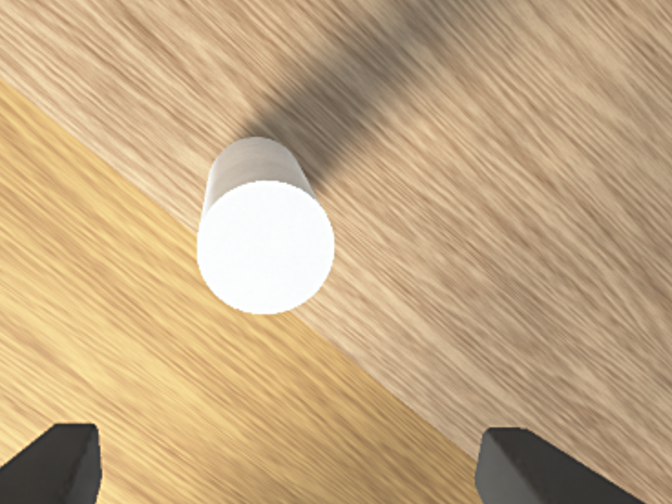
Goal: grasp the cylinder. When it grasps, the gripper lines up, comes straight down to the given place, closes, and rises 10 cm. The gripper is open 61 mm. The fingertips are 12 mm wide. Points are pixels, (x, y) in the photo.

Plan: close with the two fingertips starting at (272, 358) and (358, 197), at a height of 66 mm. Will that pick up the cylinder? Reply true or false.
false
